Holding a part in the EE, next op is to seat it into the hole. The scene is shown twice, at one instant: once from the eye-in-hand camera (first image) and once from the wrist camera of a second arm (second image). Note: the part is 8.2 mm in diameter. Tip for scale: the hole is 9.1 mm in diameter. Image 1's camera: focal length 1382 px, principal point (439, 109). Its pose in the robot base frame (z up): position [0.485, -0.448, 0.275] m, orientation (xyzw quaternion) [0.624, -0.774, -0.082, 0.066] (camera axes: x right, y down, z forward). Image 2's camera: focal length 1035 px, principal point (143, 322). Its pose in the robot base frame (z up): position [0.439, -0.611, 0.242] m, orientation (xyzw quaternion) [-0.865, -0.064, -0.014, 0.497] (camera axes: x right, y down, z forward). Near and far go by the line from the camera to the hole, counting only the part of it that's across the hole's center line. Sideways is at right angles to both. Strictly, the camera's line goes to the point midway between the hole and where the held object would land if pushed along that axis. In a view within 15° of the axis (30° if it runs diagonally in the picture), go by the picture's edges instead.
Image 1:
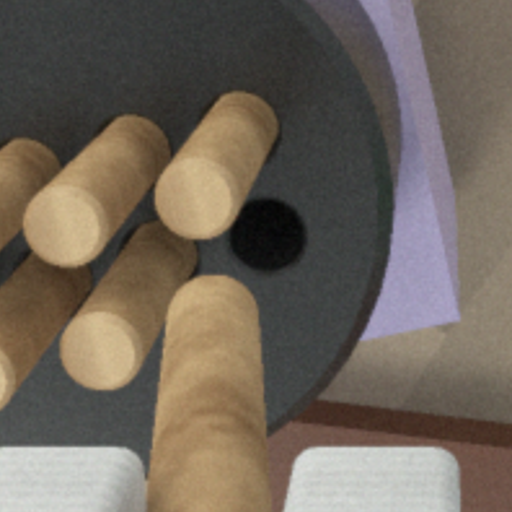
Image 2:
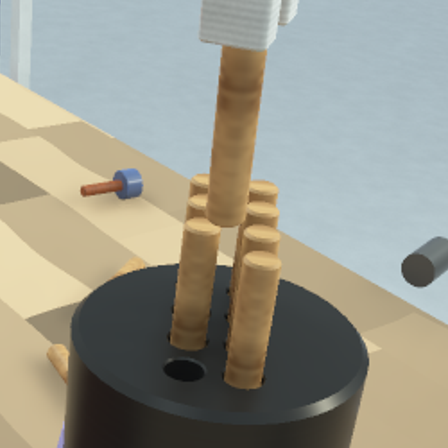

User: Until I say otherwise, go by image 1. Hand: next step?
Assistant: Tilt the part's tail end 8 deg to the left and 4 deg away from the viewer, pivoting on its tip. Move the part 2 mm to the right and 4 mm away from the viewer. Then push it straight in.
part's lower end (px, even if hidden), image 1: (213, 315)
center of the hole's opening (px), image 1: (266, 236)
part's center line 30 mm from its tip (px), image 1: (209, 462)
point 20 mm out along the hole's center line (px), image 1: (242, 294)
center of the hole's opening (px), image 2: (184, 369)
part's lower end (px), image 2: (225, 218)
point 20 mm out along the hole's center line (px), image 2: (194, 290)
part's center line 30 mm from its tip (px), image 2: (240, 82)
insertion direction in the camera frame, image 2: [-0.09, 0.86, 0.51]
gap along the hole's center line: 38 mm
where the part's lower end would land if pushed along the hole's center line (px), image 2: (203, 373)
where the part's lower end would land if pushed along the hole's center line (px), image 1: (264, 201)
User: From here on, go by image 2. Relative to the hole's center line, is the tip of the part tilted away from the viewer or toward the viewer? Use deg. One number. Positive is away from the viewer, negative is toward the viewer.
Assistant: 9
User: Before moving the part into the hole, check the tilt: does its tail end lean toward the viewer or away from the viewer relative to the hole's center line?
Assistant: toward
